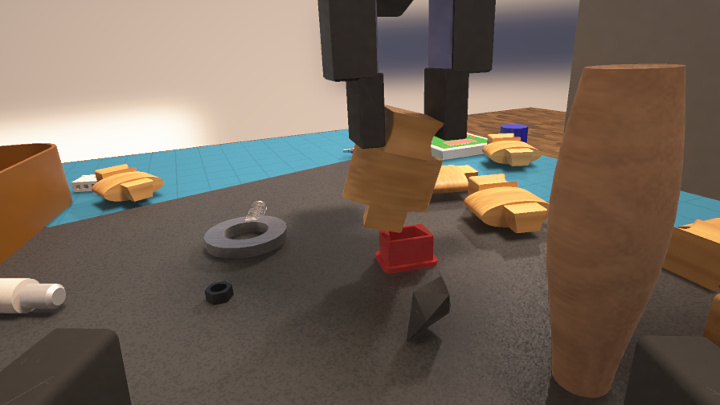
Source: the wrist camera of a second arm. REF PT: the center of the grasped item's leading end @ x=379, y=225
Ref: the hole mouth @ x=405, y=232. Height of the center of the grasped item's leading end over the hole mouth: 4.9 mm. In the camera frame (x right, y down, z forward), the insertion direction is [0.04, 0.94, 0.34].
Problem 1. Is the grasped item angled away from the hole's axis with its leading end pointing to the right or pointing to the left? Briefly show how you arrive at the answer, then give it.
Leading end at x=379, y=225
50 mm back along its center line: x=410, y=118
If it were straight, that would be at x=375, y=115
The difference has a component of 34.7 px to the right
At about 2.39 px/mm, that's 34.7 / 2.39 = 14.5 mm
Its top leans asin(14.5 / 50) = 17° that way, so its leading end points to the left
=> Left
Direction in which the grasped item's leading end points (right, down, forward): [-0.25, 0.91, 0.32]
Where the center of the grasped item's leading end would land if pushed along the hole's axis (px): x=379, y=234
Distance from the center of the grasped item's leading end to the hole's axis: 12.4 mm
